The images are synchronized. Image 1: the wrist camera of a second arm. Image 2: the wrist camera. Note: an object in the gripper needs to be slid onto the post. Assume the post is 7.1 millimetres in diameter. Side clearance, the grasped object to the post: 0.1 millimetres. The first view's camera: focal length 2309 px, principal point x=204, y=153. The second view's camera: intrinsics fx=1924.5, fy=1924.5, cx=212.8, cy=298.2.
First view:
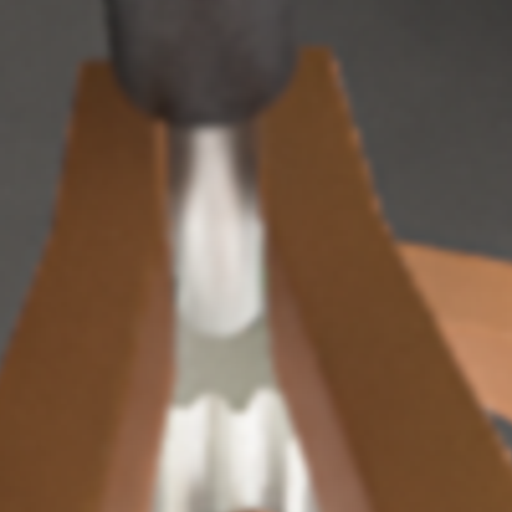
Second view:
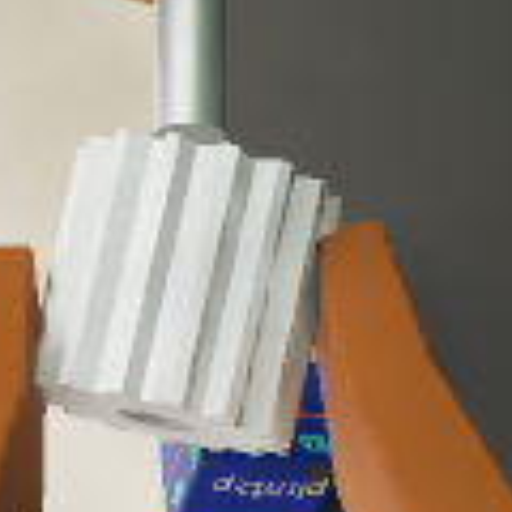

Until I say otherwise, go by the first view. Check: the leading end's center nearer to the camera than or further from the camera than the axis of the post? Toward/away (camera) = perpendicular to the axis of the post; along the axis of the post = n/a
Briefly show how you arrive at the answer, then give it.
The first view: leading end at x=225, y=304, post at x=220, y=300
The second view: leading end at x=211, y=178, post at x=189, y=135
Let g be the gap along the axis, d the offset away from the first view's camera, and s the offset to the right in the first view
s ≈ 0.5 mm
In the first view it looks 0.4 mm out along the axis: 0.49 g - 0.87 d = 0.4
In the second view it looks 4.1 mm out along the axis: 0.94 g - 0.01 d - 0.34 s = 4.1
Solving: g = 4.6 mm, d = 2.1 mm
=> further
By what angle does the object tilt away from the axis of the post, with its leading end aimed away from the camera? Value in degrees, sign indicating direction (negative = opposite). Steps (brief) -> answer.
Leading end at x=225, y=304
20 mm back along its center line: x=222, y=440
If it were straight, that would be at x=231, y=403
The difference has a component of 38.7 px nearer to the camera
At about 9.22 px/mm, that's 38.7 / 9.22 = 4.2 mm
Its rear end leans asin(4.2 / 20) = 12° that way, so its leading end points further from the camera
=> 12
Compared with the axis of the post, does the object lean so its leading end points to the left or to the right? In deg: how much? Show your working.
Leading end at x=225, y=304
20 mm back along its center line: x=222, y=440
If it were straight, that would be at x=231, y=403
The difference has a component of 10.9 px to the left
At about 10.22 px/mm, that's 10.9 / 10.22 = 1.1 mm
Its rear end leans asin(1.1 / 20) = 3° that way, so its leading end points to the right
=> right, 3°
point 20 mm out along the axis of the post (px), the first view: x=226, y=402
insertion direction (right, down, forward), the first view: [-0.04, -0.54, -0.84]
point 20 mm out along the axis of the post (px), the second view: x=187, y=336
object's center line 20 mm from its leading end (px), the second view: x=165, y=379
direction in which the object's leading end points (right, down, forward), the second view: [0.21, -0.96, 0.21]
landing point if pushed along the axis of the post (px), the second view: x=211, y=134
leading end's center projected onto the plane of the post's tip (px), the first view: x=223, y=279
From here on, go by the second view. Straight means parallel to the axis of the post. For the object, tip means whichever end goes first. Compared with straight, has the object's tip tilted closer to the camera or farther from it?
Closer to the camera.
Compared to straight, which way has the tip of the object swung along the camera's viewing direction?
Toward the camera
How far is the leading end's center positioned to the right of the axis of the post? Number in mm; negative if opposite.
2.1
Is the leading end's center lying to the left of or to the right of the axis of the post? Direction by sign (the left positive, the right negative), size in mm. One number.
-2.1
